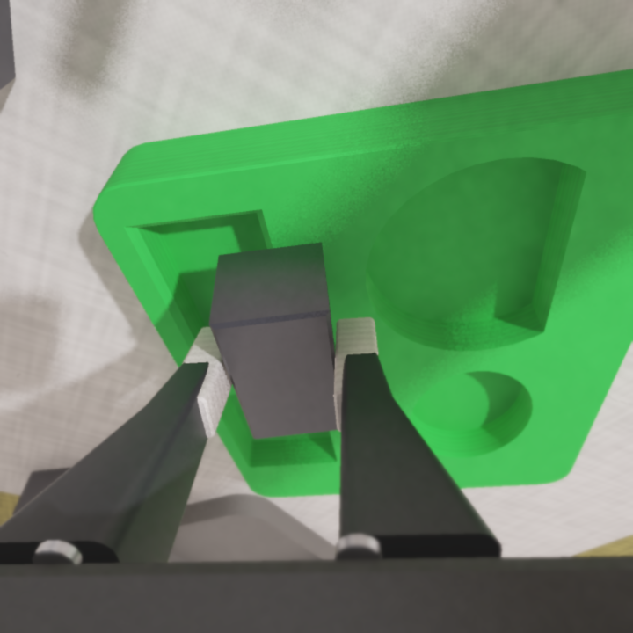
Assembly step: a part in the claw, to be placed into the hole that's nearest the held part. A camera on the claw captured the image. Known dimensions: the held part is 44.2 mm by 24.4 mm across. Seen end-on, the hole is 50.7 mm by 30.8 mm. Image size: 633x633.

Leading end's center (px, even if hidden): x=284, y=312
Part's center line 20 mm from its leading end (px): x=285, y=371
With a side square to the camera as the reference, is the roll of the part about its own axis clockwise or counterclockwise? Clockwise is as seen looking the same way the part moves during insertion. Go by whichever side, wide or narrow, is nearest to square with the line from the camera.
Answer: Counterclockwise
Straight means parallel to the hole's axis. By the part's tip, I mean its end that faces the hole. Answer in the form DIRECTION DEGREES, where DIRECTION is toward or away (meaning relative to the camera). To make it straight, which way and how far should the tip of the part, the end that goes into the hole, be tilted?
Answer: toward 2
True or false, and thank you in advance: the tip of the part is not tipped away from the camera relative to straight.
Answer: False
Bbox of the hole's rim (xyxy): [134, 217, 295, 360]
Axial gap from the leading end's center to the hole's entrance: 7 mm
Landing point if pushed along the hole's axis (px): x=286, y=295
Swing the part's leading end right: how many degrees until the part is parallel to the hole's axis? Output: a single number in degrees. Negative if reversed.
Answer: +4
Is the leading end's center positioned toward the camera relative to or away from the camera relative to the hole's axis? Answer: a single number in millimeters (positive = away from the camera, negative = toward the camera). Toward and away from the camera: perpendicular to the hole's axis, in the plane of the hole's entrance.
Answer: -6
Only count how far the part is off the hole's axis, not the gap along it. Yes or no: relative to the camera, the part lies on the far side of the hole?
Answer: No
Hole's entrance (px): x=224, y=299
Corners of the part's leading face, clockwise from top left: x=223, y=255, x=318, y=243, x=333, y=358, x=258, y=367
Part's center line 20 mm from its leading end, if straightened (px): x=279, y=372
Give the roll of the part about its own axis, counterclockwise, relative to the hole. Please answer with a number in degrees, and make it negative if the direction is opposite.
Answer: -3
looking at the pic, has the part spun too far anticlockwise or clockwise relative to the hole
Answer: clockwise
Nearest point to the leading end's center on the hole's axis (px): x=221, y=317
